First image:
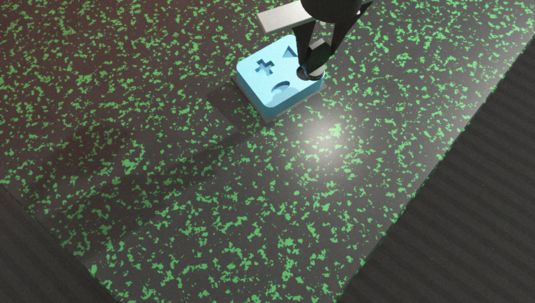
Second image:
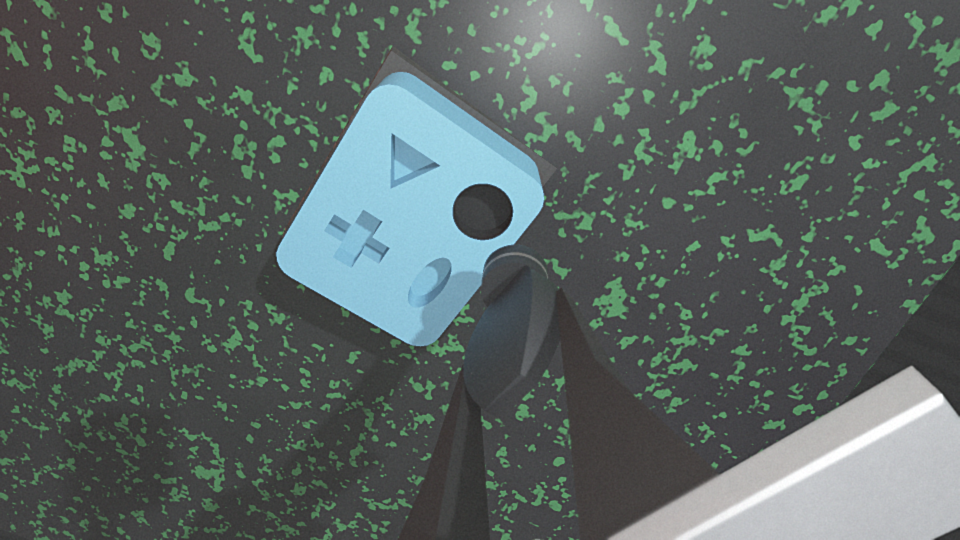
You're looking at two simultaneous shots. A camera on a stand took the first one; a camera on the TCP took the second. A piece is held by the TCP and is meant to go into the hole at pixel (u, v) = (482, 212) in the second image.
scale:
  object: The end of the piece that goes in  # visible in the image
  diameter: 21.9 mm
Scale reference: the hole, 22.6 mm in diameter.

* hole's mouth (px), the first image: [305, 72]
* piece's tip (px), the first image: [314, 72]
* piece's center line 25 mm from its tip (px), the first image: [315, 61]
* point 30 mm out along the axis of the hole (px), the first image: [308, 58]
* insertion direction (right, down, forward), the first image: [-0.04, 0.39, 0.92]
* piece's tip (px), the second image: [515, 270]
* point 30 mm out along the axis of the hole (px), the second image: [481, 247]
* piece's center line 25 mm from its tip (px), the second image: [513, 314]
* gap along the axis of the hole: 23.7 mm
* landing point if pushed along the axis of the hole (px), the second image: [512, 242]
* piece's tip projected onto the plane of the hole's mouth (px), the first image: [311, 83]
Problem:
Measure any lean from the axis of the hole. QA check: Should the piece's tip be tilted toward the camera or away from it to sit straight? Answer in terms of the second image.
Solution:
The tip should be tilted 4.5° away from the camera.
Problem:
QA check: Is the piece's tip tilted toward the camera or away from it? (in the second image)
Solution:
The tip is tilted 4.5° toward the camera.
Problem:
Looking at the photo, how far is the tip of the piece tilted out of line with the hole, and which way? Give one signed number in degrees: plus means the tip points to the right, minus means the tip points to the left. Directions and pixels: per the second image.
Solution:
3.5°
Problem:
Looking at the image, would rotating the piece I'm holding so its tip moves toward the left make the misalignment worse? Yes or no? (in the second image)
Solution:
No
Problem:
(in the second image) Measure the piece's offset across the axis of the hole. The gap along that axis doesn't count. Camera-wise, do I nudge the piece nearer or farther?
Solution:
nearer
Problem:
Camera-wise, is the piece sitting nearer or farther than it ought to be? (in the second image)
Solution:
farther
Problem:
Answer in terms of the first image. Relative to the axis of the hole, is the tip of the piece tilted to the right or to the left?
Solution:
right
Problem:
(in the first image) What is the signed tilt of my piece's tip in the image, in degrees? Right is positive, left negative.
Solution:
3.9°
